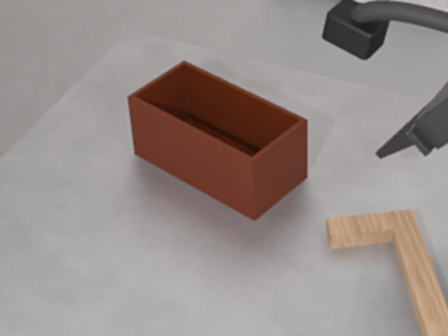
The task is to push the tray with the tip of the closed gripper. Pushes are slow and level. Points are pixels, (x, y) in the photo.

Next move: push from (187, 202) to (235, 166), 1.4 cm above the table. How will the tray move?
It slides, and turns counterclockwise by about 30° (seen from above).

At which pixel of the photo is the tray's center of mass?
(218, 142)

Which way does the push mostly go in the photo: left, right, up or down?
right
